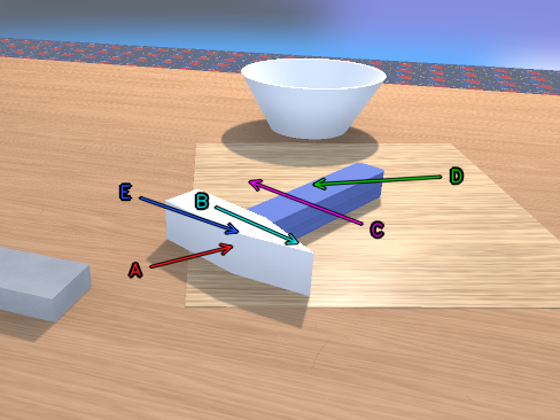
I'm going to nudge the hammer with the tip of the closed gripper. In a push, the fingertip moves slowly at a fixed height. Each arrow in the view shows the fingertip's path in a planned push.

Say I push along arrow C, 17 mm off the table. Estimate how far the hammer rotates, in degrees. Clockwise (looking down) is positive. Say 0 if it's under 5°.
-47
